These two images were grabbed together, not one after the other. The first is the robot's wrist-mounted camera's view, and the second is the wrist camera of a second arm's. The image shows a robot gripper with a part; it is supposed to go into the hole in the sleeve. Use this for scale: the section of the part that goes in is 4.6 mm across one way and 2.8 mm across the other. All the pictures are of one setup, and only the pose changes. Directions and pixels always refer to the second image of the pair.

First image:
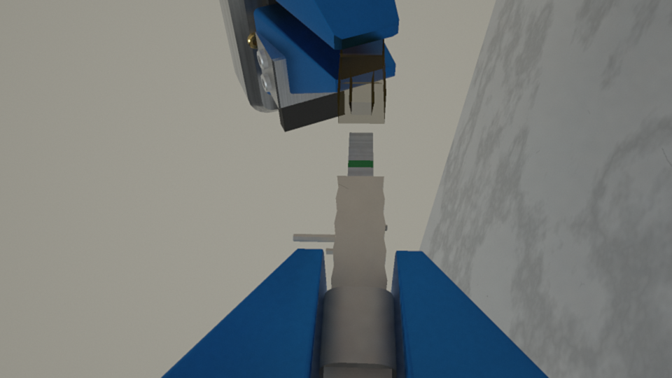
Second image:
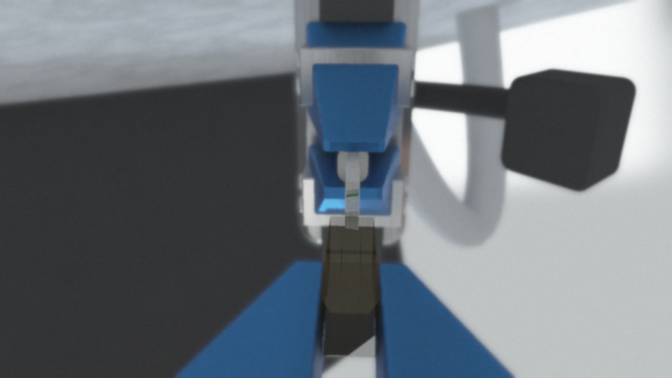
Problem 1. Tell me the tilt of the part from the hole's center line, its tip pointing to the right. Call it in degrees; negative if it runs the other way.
0
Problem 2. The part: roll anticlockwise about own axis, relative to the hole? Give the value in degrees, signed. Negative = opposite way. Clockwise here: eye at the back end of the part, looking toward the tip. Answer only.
0
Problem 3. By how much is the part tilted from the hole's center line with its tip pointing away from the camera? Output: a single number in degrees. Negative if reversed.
0
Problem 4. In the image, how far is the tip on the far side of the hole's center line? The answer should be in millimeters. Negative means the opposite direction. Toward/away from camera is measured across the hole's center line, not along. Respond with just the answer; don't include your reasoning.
0.0
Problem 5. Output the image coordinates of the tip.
(351, 220)
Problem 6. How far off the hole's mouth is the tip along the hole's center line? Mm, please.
8.9 mm

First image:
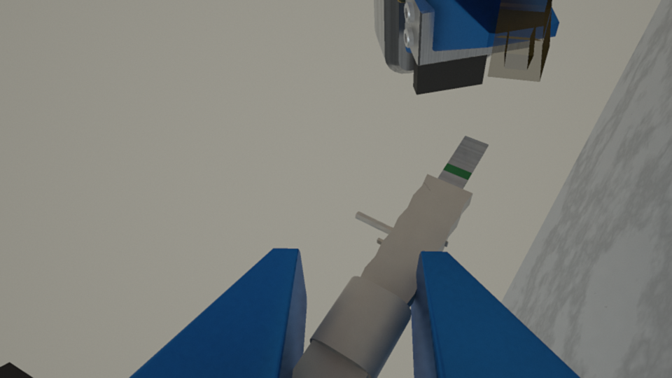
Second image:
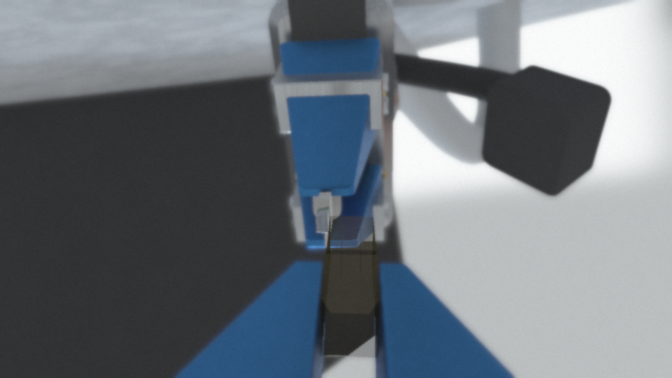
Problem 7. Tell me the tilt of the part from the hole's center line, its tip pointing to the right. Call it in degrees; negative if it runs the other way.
0
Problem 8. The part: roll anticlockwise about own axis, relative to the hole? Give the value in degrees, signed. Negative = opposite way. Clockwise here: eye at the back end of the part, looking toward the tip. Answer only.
-3
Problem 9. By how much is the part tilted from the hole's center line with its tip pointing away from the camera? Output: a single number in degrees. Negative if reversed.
-16
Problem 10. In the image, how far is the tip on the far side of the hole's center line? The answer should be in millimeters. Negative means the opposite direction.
5.3
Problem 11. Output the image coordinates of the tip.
(322, 223)
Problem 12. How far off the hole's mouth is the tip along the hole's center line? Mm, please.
17.1 mm

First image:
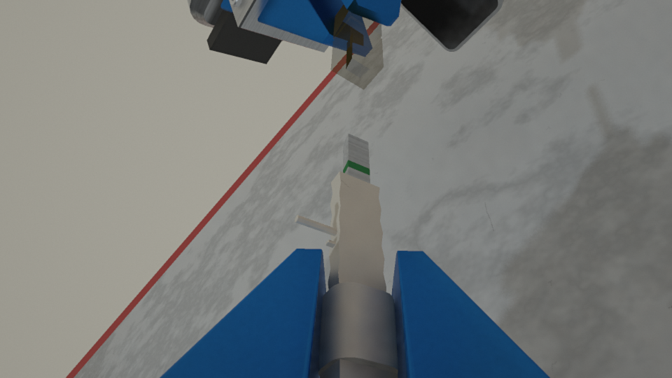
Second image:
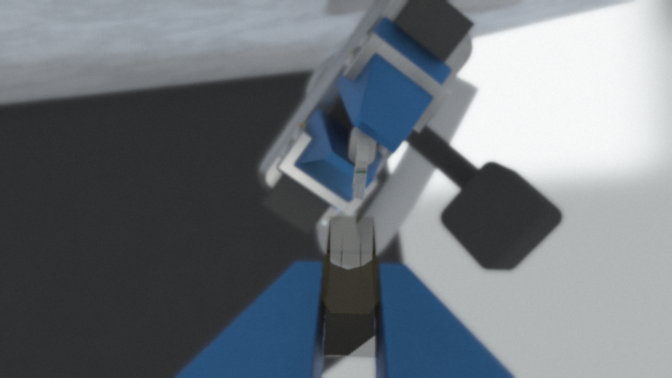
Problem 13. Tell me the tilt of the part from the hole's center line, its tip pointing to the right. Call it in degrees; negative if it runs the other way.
-2
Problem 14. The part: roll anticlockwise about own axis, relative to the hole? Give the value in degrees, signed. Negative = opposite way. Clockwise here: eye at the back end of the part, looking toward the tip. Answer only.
6
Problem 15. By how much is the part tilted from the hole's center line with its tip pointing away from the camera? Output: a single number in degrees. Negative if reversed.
0
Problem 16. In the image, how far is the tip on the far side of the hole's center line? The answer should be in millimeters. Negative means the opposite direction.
1.5
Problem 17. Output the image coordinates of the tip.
(358, 191)
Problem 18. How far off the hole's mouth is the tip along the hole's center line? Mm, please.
28.5 mm

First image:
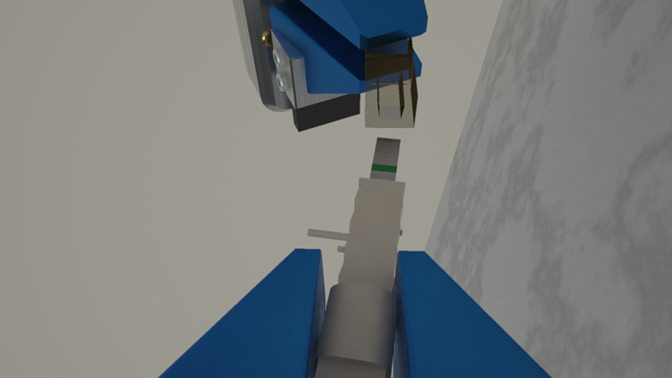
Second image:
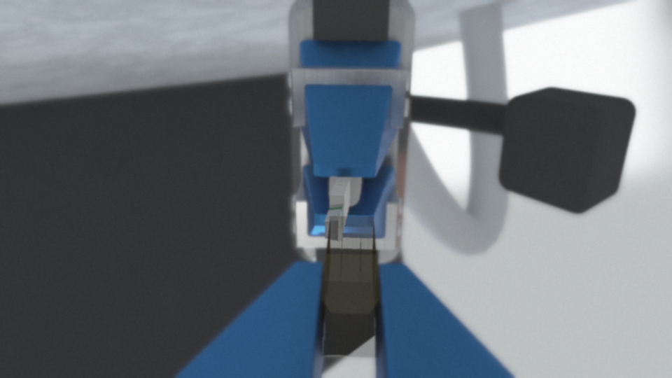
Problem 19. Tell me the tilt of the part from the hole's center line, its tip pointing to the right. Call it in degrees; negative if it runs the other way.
-3
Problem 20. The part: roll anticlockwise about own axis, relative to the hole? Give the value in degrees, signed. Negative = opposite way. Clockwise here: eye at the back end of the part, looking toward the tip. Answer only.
0
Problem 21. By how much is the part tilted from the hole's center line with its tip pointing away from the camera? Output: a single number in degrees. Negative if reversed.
-7
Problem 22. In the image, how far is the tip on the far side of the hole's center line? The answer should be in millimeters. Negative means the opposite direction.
0.5
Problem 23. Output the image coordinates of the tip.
(331, 230)
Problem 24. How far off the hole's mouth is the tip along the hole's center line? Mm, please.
4.6 mm

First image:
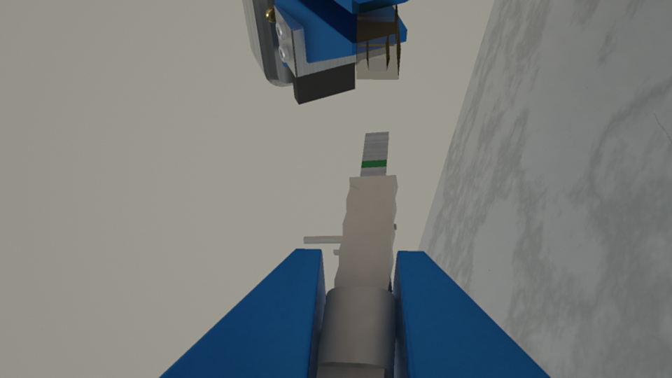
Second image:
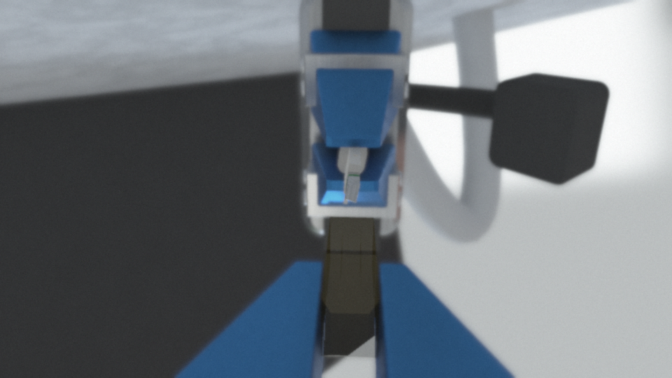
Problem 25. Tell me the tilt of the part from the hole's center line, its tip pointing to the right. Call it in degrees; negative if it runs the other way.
0
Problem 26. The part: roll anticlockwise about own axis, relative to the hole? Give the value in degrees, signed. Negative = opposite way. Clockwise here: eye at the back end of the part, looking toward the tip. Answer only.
10
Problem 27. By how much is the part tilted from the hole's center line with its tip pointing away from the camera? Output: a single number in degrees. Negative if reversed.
-5
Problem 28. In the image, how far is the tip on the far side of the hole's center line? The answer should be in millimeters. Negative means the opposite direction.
0.3
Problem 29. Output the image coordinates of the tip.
(352, 193)
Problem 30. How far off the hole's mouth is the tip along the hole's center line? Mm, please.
24.5 mm
